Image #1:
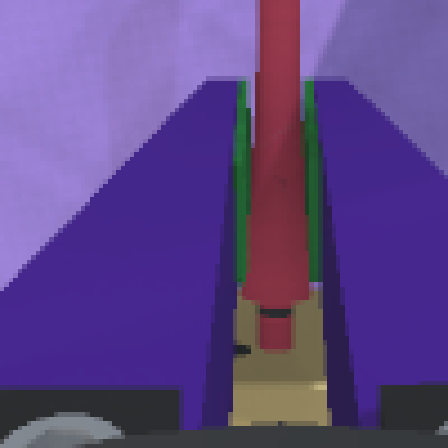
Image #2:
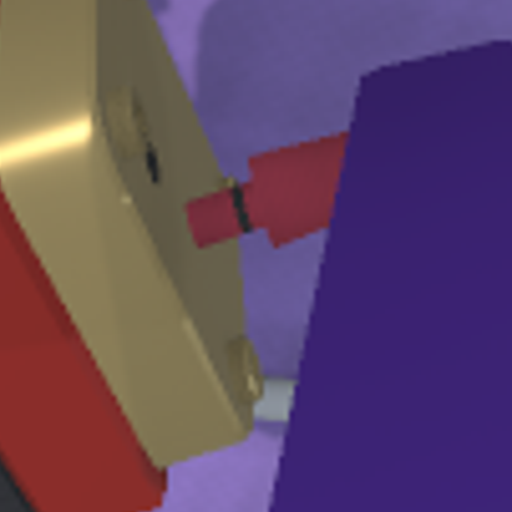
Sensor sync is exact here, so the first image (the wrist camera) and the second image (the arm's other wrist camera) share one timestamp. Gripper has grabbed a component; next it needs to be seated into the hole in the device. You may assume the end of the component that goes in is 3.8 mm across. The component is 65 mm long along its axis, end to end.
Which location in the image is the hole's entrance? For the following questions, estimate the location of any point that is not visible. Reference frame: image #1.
(232, 350)

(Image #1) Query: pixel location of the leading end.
(275, 346)

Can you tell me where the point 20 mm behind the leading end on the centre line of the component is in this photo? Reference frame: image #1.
(277, 162)

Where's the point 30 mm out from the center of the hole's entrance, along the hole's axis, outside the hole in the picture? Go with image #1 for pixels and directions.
(231, 80)

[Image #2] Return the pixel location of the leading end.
(192, 225)

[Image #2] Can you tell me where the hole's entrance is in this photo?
(151, 160)

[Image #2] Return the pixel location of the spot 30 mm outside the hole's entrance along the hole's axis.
(510, 50)

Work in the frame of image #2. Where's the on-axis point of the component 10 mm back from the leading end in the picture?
(313, 185)

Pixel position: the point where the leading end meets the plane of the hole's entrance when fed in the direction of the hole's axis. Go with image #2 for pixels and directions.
(171, 232)

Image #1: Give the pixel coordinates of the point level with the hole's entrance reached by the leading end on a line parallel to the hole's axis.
(275, 362)

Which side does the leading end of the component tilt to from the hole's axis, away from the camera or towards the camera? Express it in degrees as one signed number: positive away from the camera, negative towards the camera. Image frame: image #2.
-2

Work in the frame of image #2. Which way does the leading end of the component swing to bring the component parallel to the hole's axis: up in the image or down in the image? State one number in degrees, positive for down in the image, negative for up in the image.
-1

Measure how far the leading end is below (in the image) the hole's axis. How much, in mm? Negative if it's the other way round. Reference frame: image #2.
5.8
